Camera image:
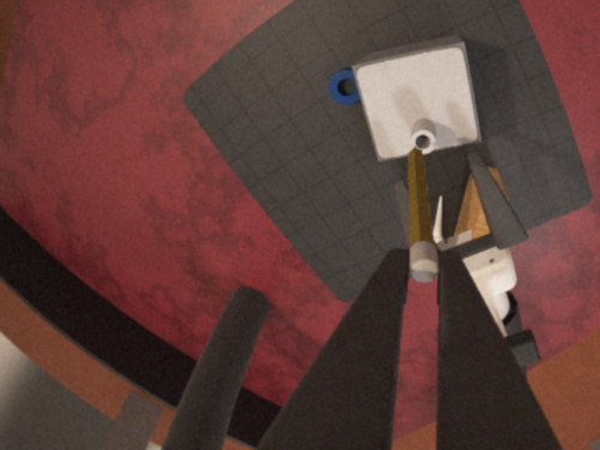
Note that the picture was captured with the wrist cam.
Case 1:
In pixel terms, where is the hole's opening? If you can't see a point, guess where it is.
(422, 142)

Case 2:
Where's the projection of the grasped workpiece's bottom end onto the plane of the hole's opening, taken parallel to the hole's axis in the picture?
(416, 137)

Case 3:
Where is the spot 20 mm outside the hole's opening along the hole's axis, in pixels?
(422, 151)

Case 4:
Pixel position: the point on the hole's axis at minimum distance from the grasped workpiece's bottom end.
(422, 151)

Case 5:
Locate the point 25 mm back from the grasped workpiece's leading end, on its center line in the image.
(416, 159)

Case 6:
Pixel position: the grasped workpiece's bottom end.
(415, 146)

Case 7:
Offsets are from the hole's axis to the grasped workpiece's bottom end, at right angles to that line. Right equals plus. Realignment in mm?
5.3 mm

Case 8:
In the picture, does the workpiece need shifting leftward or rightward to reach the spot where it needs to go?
It needs shifting rightward.

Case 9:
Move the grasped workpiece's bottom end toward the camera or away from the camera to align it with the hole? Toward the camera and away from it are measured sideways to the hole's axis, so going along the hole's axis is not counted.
away

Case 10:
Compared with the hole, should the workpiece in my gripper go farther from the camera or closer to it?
It should go farther from the camera.

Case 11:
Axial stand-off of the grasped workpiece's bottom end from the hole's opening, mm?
Can't tell exactly at this size: probably 7 to 36 mm. A closer look would settle it.

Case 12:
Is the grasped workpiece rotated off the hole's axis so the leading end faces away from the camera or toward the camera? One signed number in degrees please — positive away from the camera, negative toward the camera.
1

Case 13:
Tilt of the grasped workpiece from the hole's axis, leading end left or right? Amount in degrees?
left, 3°

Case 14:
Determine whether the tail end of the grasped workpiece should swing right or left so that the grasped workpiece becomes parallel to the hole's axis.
left

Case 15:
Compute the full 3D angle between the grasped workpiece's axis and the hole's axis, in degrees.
4°
